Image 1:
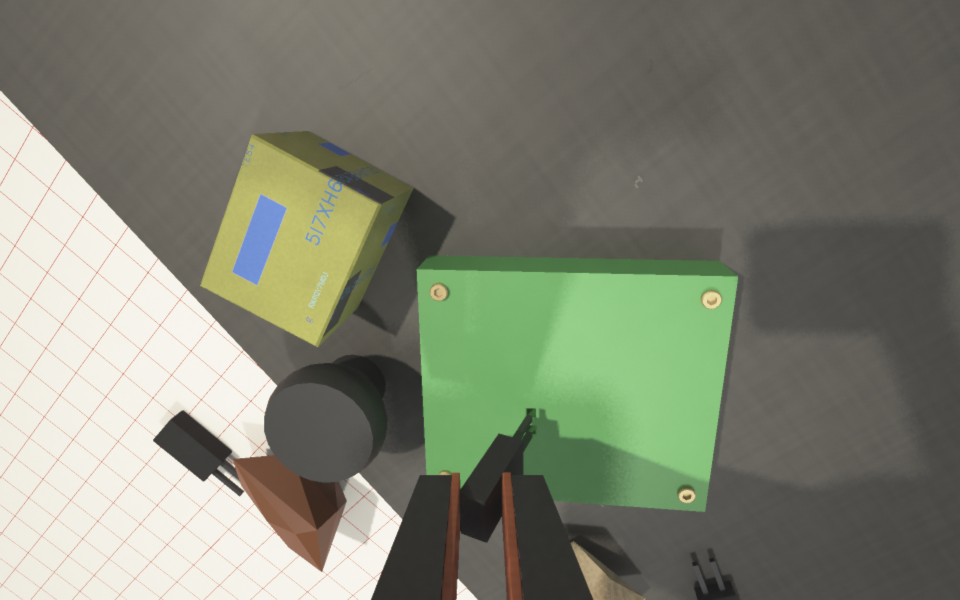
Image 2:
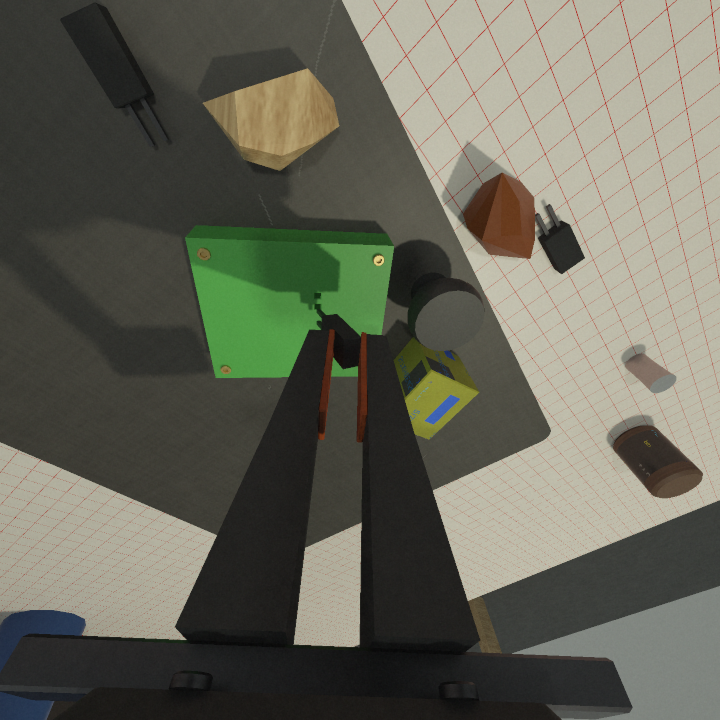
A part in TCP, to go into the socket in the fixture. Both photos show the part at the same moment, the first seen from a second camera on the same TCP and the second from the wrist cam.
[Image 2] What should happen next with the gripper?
Tilt the part's back end 19 degrees left and 7 degrees farther from the camera, pivoting on its tip. Shift the part 3.0 mm closer to the camera. Then guide it straight in.
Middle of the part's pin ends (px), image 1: [529, 425]
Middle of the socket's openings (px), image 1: [531, 421]
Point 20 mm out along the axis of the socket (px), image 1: [527, 467]
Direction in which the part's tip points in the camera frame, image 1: [0.43, -0.40, 0.81]
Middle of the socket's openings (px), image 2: [317, 301]
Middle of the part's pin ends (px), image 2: [318, 316]
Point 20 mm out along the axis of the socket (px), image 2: [318, 327]
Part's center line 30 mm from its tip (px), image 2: [349, 350]
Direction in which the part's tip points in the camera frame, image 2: [-0.43, -0.46, 0.78]
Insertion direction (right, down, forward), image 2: [-0.11, -0.60, 0.79]
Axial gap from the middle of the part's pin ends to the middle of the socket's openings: 7.0 mm
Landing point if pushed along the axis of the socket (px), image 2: [317, 307]
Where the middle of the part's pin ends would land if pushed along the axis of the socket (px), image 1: [530, 411]
